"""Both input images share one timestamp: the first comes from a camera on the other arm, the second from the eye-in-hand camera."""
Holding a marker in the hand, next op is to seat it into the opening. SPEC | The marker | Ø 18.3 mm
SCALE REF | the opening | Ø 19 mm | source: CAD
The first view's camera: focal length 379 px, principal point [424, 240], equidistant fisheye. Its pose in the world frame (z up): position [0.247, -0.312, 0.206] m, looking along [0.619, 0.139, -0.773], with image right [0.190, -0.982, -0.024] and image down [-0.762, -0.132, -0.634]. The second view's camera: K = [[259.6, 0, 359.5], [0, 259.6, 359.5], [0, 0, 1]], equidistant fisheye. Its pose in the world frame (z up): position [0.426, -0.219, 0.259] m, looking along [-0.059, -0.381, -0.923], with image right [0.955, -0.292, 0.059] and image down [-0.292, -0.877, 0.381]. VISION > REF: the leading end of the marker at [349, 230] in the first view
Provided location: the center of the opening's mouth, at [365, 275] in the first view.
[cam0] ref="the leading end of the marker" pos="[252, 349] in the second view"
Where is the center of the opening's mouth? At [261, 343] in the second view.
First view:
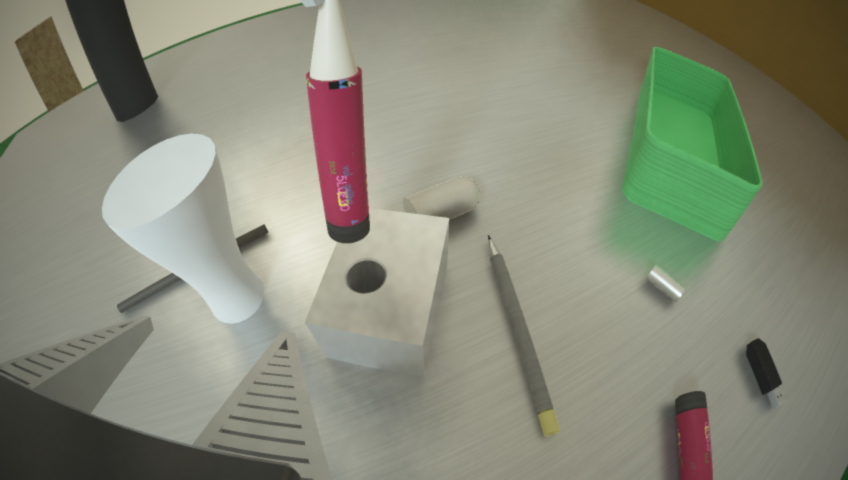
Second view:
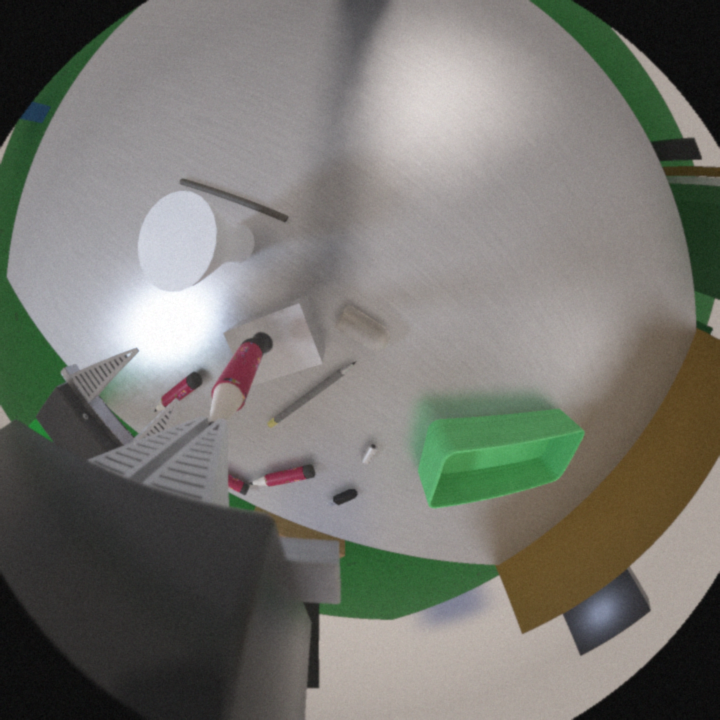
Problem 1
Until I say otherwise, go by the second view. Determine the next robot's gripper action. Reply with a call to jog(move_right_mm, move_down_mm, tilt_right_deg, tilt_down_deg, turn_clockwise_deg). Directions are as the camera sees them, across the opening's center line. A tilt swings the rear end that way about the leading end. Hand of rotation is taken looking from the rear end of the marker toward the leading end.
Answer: jog(-1.9, 4.9, -8, 0, 0)
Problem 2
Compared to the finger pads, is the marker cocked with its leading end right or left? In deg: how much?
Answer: left, 10 degrees
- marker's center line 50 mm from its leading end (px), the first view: [337, 123]
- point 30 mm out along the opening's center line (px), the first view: [355, 234]
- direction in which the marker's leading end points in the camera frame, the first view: [-0.04, 0.72, 0.69]
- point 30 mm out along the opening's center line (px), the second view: [250, 356]
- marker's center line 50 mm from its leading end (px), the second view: [236, 380]
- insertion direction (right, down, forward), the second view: [-0.06, -0.38, 0.92]
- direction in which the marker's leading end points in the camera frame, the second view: [-0.20, -0.38, 0.91]
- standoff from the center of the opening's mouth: 28.2 mm
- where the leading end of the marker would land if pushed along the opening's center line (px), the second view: [263, 337]
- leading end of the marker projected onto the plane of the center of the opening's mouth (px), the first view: [359, 268]
